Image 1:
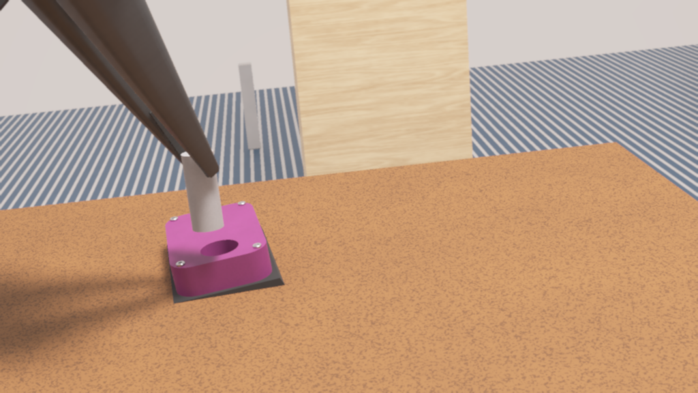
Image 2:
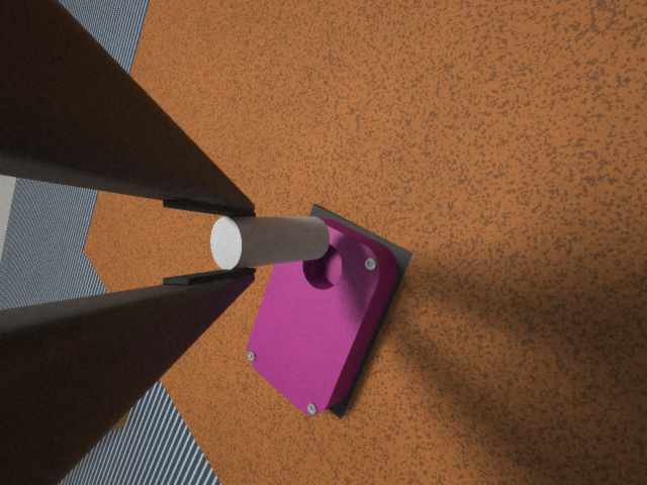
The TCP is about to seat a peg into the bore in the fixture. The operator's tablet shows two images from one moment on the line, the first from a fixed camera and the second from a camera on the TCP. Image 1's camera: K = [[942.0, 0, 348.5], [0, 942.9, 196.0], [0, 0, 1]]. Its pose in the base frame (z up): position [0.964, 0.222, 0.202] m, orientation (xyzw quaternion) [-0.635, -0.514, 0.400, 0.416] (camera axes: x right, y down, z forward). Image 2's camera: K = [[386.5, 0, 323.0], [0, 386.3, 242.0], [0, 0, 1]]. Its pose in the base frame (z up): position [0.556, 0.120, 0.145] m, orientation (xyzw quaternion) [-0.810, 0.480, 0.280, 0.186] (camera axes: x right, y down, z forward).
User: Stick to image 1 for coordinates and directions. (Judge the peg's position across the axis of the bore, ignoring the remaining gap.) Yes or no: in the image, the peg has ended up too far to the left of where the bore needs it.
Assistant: Yes
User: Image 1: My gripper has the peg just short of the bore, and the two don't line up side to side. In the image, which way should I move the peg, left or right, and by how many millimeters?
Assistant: Right, 3.3 mm
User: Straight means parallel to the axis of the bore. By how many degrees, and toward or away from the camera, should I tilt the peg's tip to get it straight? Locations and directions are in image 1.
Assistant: 5 degrees, away from the camera.
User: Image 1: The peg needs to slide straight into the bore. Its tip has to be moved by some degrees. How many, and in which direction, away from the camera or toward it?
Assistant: 5 degrees, away from the camera.
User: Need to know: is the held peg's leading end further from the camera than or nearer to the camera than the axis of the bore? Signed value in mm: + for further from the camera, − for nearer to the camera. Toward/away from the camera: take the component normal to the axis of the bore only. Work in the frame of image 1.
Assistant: -14.1
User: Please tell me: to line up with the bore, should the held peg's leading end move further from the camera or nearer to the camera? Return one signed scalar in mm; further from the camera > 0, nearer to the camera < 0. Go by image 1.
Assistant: 14.1
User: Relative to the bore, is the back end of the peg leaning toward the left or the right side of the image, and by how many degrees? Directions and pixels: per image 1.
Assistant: Toward the right side, 4 degrees
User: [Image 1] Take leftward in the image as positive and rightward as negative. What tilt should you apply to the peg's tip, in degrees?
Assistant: -4°
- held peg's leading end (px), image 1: (208, 227)
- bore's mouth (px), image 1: (219, 247)
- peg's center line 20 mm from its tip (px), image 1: (202, 189)
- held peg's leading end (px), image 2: (313, 238)
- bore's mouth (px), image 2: (321, 265)
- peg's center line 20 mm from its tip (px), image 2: (272, 240)
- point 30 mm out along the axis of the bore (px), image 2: (272, 269)
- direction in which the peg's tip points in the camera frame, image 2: [0.66, -0.05, 0.75]
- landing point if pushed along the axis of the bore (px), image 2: (339, 238)
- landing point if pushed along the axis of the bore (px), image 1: (215, 259)
